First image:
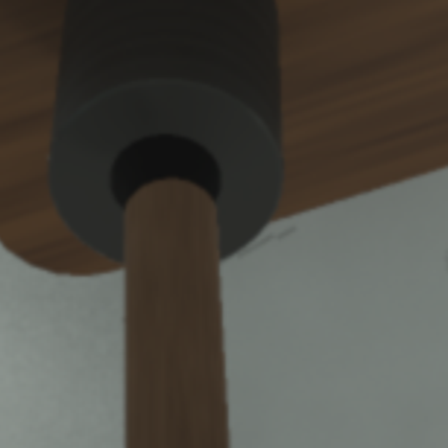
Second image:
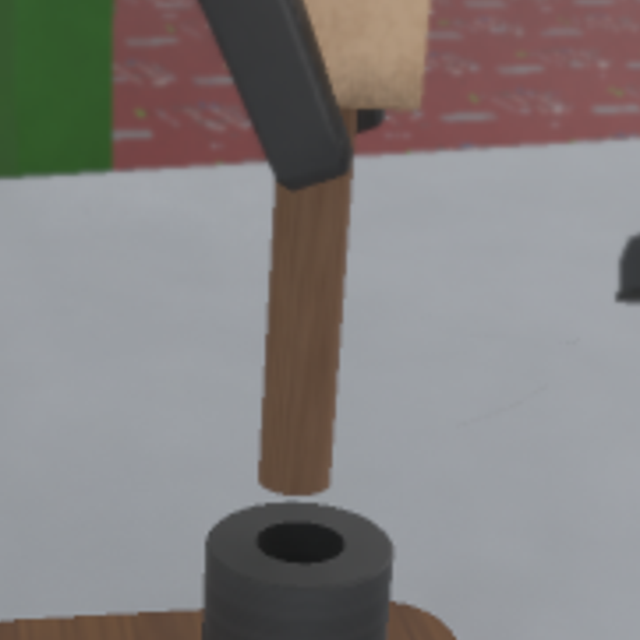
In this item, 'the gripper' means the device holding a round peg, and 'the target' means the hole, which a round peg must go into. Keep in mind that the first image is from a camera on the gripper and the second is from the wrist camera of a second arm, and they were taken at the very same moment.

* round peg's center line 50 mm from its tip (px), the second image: [321, 65]
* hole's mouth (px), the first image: [165, 180]

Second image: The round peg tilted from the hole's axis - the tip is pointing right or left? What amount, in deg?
0°

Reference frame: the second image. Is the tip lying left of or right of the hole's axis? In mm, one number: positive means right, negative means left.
-1.2

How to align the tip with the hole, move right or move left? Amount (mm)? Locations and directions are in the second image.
right, 1.2 mm
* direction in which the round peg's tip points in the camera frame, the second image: [-0.10, 0.92, 0.38]
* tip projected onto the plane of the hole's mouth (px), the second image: [290, 538]

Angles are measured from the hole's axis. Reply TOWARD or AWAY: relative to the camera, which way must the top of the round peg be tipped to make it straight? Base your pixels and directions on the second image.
TOWARD
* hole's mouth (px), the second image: [300, 542]
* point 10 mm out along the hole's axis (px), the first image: [163, 242]
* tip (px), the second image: [294, 481]
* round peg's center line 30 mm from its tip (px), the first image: [177, 428]
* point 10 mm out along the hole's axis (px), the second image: [305, 468]
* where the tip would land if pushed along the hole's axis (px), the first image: [172, 169]
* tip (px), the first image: [170, 217]
